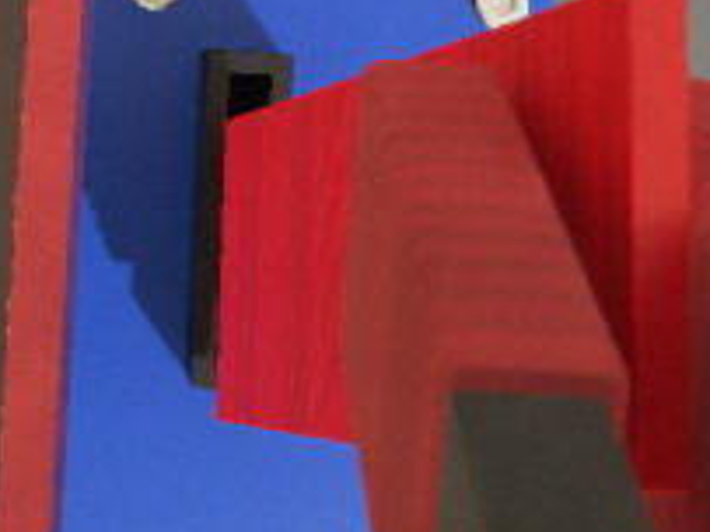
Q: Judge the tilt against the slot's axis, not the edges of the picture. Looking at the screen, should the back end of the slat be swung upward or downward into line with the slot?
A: downward
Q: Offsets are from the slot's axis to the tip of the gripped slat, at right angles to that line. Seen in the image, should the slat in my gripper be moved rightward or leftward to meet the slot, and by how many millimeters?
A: Rightward, 1 mm
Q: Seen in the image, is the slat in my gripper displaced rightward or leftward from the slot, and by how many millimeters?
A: Leftward, 1 mm
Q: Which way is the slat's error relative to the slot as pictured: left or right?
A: Left
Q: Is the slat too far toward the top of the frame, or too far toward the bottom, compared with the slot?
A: Too far toward the bottom
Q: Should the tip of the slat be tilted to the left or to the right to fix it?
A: The tip should be tilted to the right.
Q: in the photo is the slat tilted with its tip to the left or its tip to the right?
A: left
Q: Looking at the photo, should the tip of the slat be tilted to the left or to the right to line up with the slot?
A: To the right.
